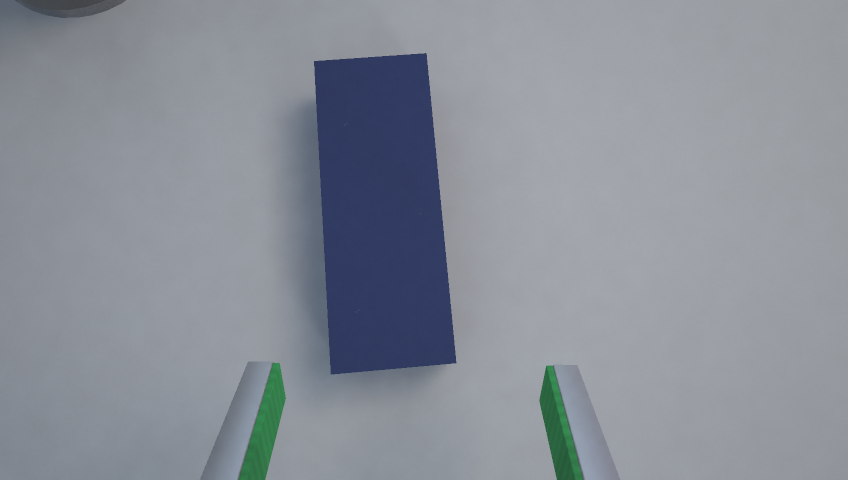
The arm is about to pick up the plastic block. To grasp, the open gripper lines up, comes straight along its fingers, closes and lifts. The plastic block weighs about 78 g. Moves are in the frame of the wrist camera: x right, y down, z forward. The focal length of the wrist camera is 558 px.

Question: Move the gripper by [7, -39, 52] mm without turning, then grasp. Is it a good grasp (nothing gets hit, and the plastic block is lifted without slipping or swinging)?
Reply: No

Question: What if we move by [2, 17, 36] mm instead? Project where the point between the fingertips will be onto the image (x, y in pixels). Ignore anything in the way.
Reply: [423, 408]

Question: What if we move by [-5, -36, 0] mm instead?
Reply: [393, 226]
